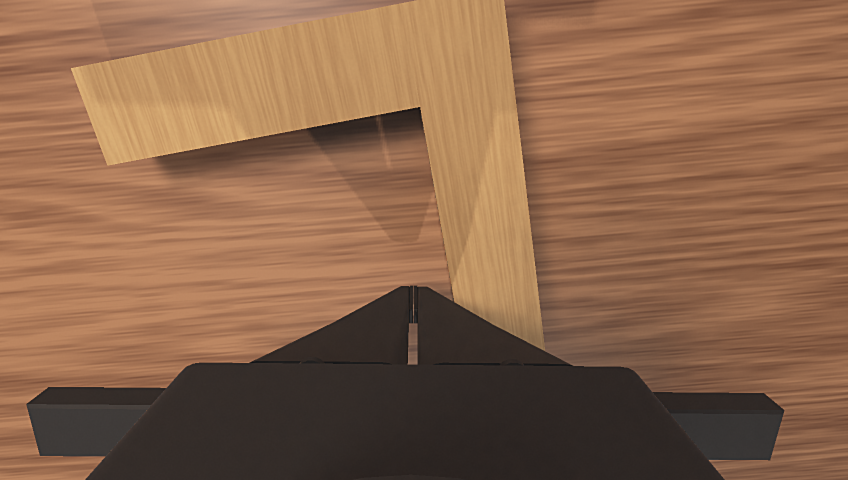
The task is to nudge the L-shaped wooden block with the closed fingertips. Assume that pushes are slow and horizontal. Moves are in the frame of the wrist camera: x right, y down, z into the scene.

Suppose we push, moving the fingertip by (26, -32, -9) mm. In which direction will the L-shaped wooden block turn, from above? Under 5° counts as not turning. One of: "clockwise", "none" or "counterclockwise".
counterclockwise
